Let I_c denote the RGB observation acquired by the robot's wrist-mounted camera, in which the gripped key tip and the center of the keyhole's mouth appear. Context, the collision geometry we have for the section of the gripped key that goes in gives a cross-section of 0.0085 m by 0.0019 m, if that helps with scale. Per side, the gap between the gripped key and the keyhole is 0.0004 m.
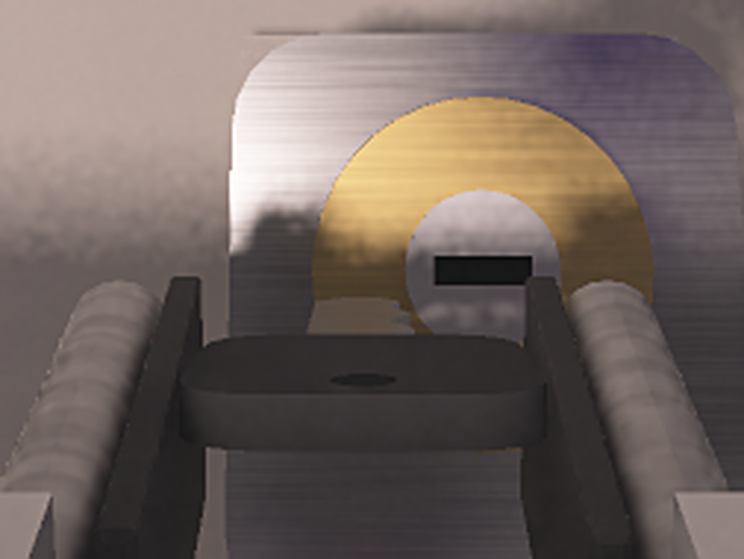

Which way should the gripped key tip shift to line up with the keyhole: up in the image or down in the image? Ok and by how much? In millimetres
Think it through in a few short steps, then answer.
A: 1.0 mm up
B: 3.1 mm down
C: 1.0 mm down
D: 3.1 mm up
Leading end at (363, 308), keyhole at (482, 270)
Gap along the axis ≈ 1.6 mm
Pushed straight in, it lands at (363, 305)
Its miss has a component of 35.4 px down in the image
Scale that way ≈ 11.24 px/mm
Offset = 35.4 / 11.24 = 3.1 mm
Answer: D
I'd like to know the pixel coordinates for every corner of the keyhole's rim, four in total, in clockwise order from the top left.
(433, 255), (532, 255), (532, 285), (433, 285)
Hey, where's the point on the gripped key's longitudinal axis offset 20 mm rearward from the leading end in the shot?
(363, 343)
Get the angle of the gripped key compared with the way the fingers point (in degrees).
22
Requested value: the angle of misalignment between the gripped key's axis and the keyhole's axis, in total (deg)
0
